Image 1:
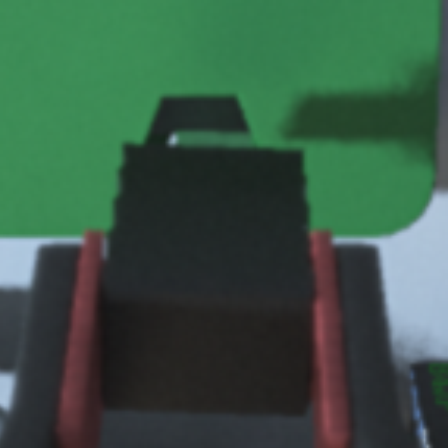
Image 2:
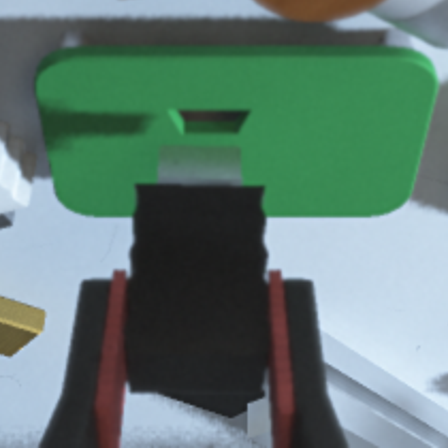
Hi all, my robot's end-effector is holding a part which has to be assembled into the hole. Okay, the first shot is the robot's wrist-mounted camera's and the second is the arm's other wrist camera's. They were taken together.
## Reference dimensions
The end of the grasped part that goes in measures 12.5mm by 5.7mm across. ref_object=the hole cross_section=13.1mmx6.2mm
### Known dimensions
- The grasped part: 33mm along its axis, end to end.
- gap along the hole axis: 6.9 mm
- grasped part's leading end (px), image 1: [212, 154]
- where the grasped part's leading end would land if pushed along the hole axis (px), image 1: [213, 124]
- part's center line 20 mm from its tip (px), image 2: [198, 276]
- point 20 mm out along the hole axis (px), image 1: [195, 217]
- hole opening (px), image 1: [200, 120]
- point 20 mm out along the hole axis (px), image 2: [209, 233]
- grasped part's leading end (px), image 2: [199, 156]
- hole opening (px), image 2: [209, 122]
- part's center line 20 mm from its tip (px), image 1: [209, 262]
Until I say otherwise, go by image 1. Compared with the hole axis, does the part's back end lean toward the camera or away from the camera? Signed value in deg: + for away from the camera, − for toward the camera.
0
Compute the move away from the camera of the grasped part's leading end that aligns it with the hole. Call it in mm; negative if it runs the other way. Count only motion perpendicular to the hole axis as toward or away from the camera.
-0.4
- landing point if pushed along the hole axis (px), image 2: [200, 120]
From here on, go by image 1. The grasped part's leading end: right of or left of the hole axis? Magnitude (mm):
right, 1.5 mm
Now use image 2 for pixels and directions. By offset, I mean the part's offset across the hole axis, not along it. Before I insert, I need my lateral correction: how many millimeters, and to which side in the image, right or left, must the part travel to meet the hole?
1.5 mm, right
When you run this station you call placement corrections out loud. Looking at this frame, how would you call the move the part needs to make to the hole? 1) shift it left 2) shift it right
2
